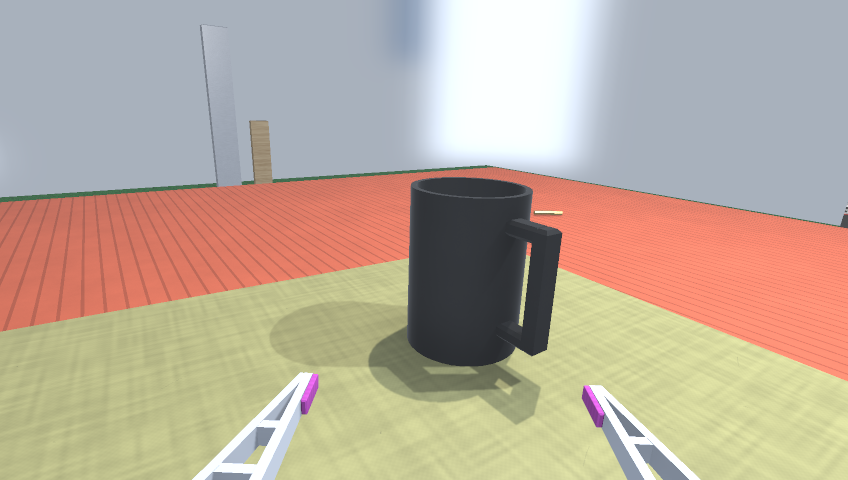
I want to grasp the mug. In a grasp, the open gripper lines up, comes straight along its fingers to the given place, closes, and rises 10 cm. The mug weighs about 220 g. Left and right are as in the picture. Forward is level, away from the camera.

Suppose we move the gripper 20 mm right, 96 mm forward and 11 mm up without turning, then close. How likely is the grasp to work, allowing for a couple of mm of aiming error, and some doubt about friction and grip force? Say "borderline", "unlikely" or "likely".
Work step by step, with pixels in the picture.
Open fingertips: [389, 267] and [561, 274]
Their height above the table: 55 mm
Way in: clear.
The fingers overlap it by 32 mm from their tips.
Width at the pads: 66 mm
Once gripped, the pads press on it head-on.
Weight: about 220 g
Center of mass: [471, 277]
The pads can hold that.
Answer: likely

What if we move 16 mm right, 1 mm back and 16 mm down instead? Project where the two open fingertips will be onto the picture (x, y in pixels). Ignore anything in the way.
[359, 417] and [617, 428]
